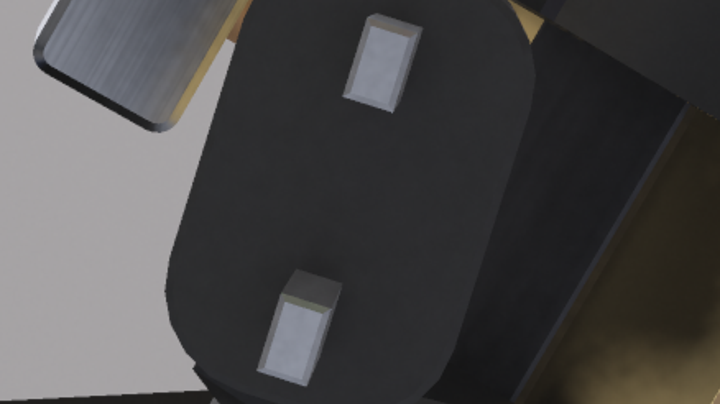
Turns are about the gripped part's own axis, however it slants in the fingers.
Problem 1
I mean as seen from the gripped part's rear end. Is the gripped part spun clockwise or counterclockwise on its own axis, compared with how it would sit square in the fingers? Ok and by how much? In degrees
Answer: 13° clockwise
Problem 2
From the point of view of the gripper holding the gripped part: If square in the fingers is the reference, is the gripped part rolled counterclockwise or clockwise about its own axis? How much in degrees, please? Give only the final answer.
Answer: 13° clockwise
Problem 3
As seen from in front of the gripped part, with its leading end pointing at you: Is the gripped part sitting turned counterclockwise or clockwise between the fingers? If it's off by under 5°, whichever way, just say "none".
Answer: counterclockwise
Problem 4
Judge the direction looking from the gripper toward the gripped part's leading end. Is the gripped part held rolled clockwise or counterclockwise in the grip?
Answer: clockwise
